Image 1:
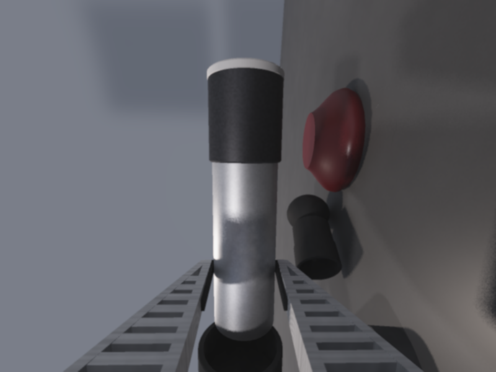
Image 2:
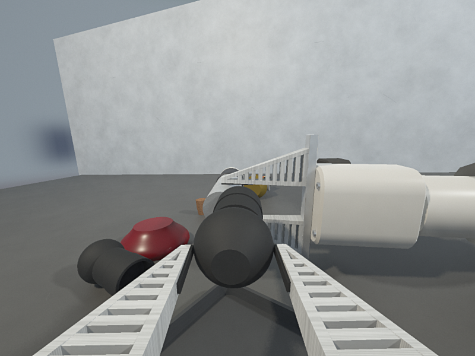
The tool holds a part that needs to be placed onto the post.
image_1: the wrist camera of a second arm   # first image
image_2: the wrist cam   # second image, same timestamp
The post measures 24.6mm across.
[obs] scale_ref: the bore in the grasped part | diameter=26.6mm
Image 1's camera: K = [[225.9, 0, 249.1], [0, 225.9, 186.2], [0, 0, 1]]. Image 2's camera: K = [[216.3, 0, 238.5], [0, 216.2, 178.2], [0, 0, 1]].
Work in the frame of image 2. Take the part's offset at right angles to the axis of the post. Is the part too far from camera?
No
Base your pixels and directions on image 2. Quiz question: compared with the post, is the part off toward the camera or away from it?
Toward it
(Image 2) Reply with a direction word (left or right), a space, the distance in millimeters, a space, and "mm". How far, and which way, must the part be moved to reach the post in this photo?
left 12.0 mm
